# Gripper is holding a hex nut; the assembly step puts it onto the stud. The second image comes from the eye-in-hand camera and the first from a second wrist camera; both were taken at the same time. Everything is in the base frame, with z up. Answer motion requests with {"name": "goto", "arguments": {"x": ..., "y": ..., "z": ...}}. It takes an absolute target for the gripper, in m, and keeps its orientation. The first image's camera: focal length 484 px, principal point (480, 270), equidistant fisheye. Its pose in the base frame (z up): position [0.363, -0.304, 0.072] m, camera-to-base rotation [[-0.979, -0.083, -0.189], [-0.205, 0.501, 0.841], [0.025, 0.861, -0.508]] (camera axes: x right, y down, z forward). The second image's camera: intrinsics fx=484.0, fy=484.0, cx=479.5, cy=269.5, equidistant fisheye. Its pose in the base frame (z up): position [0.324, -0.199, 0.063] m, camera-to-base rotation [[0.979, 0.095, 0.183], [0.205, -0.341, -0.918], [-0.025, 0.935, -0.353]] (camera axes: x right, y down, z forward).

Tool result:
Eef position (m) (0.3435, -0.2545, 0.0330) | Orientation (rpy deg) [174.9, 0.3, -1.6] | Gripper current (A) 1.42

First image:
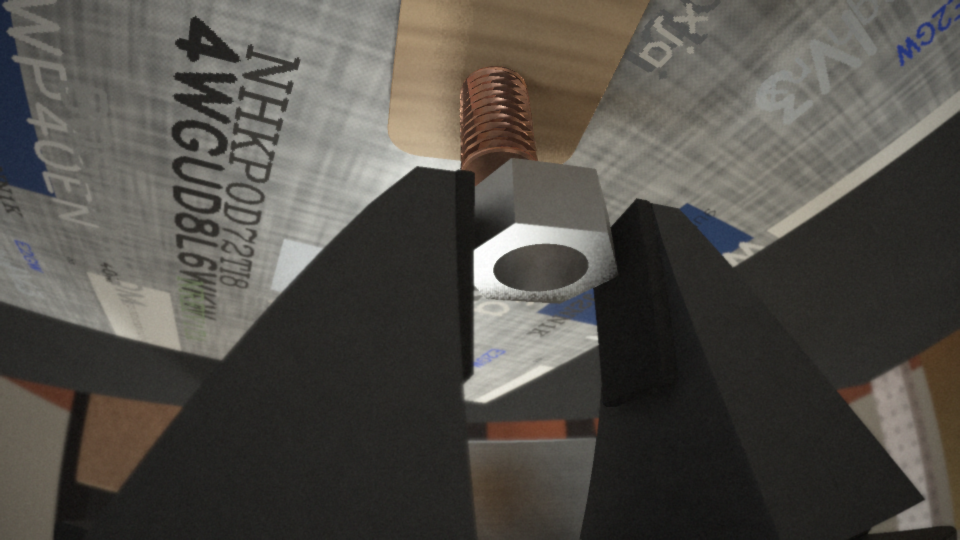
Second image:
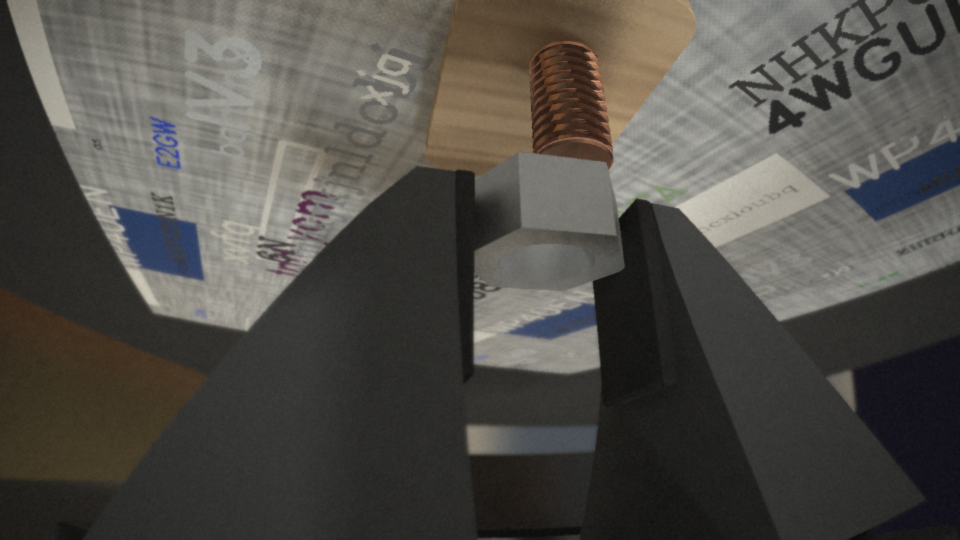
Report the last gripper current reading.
1.42 A
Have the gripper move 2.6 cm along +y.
{"name": "goto", "arguments": {"x": 0.3435, "y": -0.2285, "z": 0.0330}}
